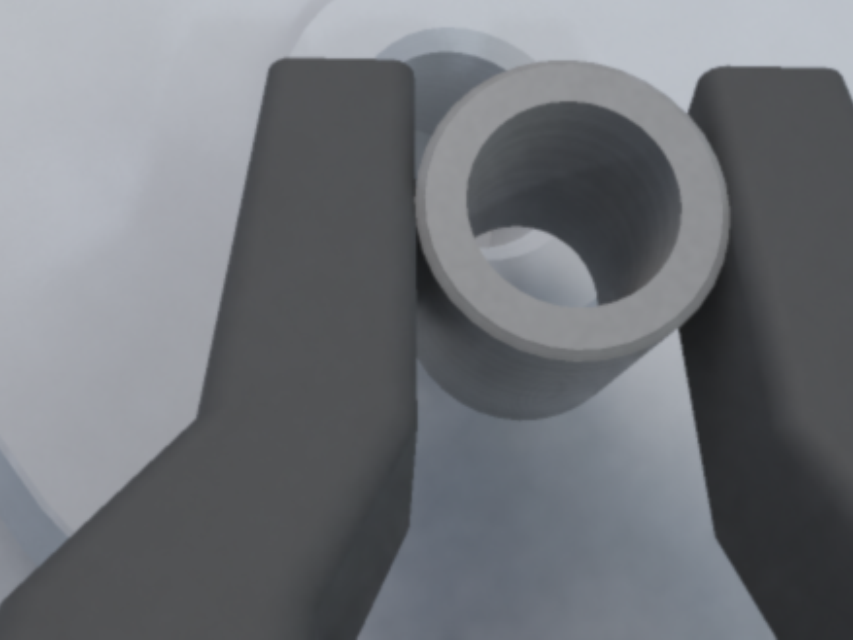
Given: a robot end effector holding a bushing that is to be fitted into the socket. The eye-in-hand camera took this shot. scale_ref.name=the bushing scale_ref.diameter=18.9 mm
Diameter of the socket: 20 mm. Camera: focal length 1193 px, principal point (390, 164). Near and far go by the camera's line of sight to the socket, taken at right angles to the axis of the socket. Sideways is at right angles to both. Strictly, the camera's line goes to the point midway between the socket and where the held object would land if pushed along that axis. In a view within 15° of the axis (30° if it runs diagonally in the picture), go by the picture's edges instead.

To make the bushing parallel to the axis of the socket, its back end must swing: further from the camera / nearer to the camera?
further
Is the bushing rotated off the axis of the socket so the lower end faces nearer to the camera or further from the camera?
further
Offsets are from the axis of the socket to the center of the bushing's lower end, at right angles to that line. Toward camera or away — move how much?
11.8 mm away from the camera.
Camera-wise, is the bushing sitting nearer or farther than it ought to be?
nearer
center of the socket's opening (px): (471, 139)
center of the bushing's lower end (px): (518, 302)
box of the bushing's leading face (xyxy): [403, 192, 634, 420]
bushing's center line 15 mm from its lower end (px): (544, 255)
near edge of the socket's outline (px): (398, 200)
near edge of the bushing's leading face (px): (437, 384)
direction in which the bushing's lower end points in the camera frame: [-0.02, 0.33, 0.94]
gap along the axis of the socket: 6.9 mm
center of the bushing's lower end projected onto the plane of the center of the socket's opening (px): (486, 325)
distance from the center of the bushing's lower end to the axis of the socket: 17.6 mm
